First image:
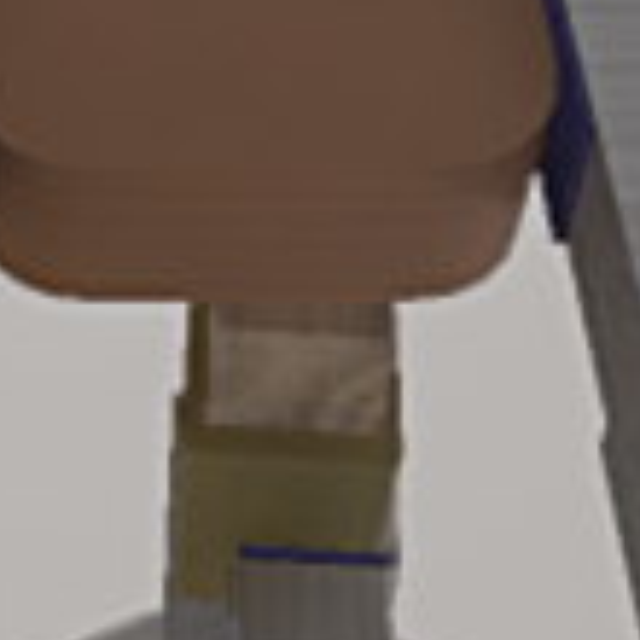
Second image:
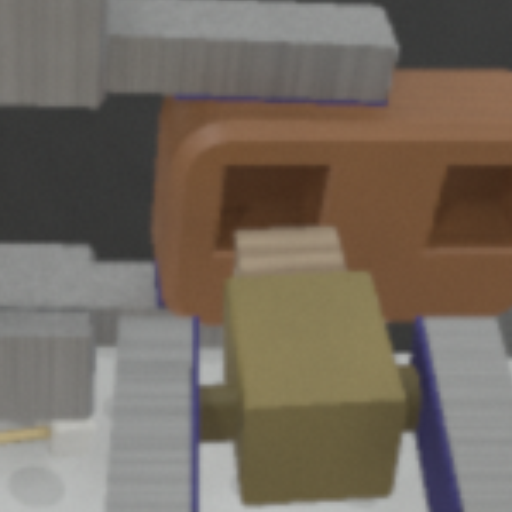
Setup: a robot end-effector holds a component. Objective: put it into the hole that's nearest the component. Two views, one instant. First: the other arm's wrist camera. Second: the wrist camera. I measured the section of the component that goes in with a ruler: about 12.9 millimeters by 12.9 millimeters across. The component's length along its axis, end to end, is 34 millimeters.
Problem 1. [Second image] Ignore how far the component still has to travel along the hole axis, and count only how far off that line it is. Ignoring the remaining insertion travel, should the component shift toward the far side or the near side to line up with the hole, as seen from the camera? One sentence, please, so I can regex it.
It should shift toward the far side.
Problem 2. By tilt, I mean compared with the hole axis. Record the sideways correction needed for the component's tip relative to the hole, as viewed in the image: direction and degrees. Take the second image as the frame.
Left, 2.5°
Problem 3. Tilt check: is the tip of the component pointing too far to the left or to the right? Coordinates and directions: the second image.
right
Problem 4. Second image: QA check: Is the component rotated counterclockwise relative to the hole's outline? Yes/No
Yes
